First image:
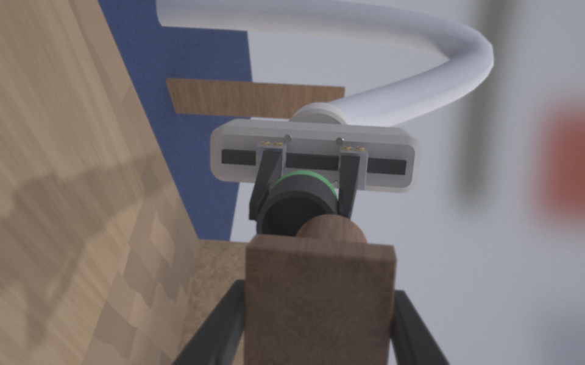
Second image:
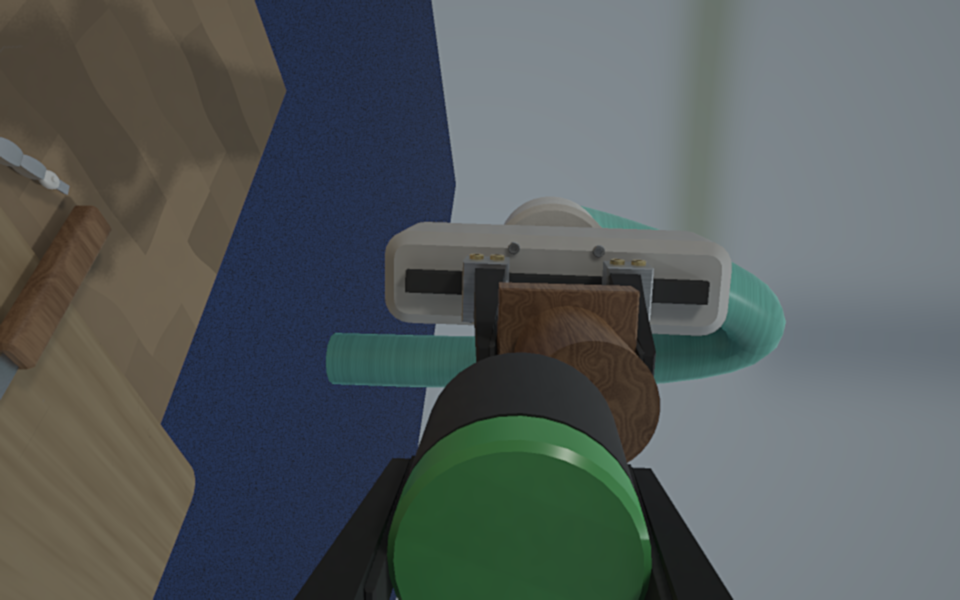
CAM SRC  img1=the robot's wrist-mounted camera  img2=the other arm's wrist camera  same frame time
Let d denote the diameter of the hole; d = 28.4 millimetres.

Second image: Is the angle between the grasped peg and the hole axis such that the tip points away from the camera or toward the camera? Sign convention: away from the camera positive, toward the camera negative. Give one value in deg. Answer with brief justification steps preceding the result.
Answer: Tip at [591, 408]
50 mm back along its center line: [563, 351]
If it were straight, that would be at [575, 336]
The difference has a component of 13.0 px away from the camera
At about 3.59 px/mm, that's 13.0 / 3.59 = 3.6 mm
Its rear end leans asin(3.6 / 50) = 4° that way, so its tip points toward the camera
So: -4
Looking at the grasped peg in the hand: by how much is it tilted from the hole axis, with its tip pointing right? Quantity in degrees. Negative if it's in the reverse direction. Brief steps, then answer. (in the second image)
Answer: Tip at [591, 408]
50 mm back along its center line: [563, 351]
If it were straight, that would be at [575, 336]
The difference has a component of 13.3 px left
At about 3.77 px/mm, that's 13.3 / 3.77 = 3.5 mm
Its rear end leans asin(3.5 / 50) = 4° that way, so its tip points right
So: 4
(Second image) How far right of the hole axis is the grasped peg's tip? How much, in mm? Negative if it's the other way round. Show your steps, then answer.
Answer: Tip at [591, 408], hole at [520, 443]
Gap along the axis ≈ 17.1 mm
Pushed straight in, it lands at [600, 445]
Its miss has a component of 79.0 px right
Scale that way ≈ 5.78 px/mm
Offset = 79.0 / 5.78 = 13.7 mm
So: 13.7
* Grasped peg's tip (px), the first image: [330, 250]
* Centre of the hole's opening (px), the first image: [296, 230]
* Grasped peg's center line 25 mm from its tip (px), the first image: [325, 277]
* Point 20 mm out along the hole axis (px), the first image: [291, 250]
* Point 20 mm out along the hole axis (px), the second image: [521, 401]
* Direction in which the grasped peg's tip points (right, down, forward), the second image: [-0.01, 0.15, -0.99]
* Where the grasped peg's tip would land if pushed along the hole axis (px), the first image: [330, 233]
